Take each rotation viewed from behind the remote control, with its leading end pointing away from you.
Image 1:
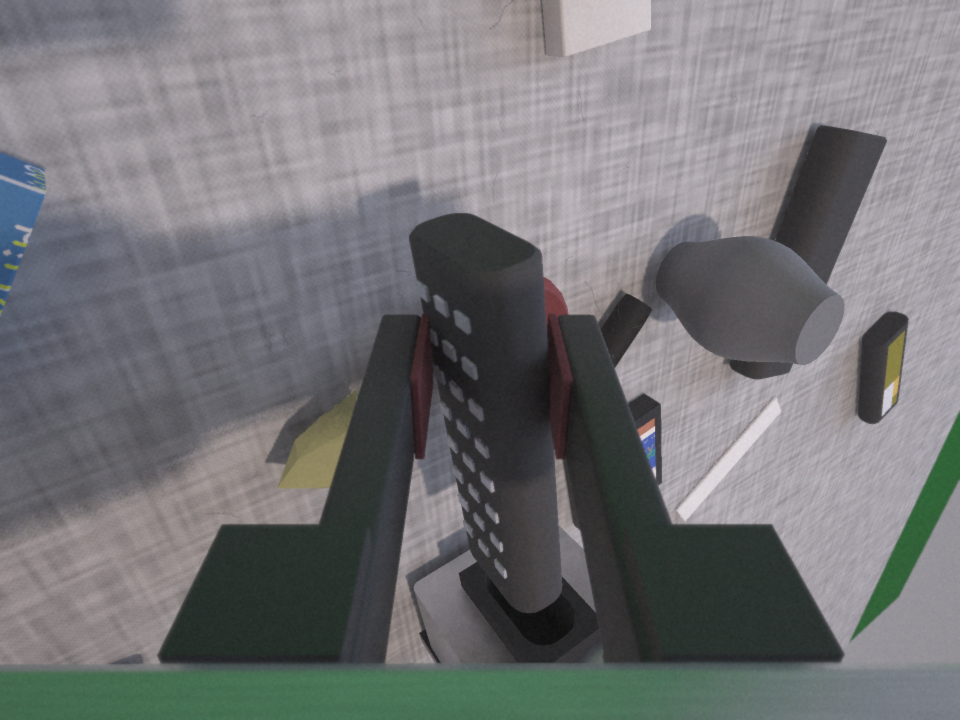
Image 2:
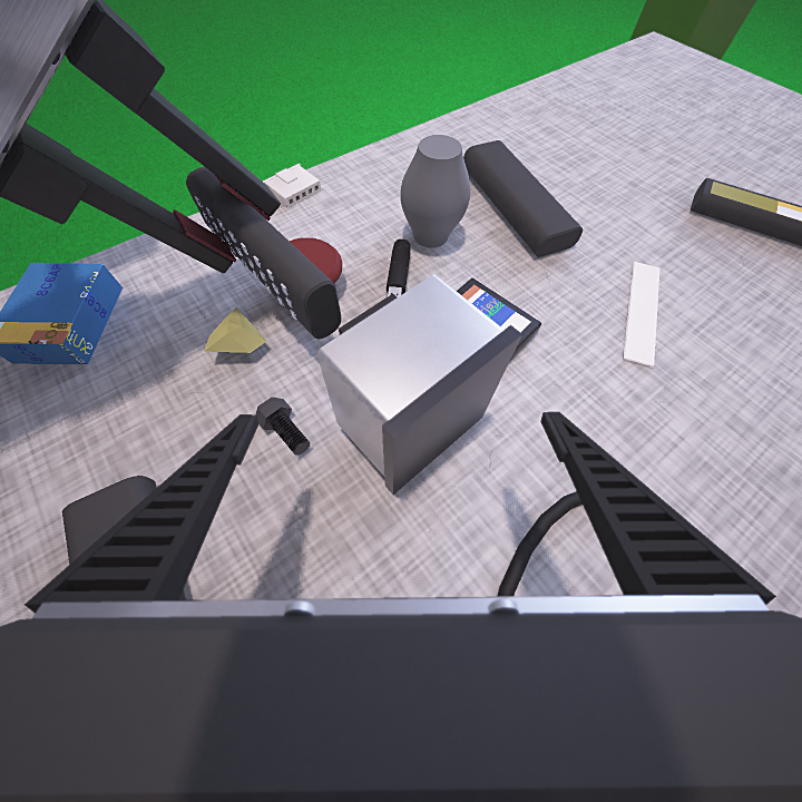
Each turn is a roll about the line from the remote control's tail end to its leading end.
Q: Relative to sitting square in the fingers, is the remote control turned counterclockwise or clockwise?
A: counterclockwise
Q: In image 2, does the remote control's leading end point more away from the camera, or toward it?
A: toward
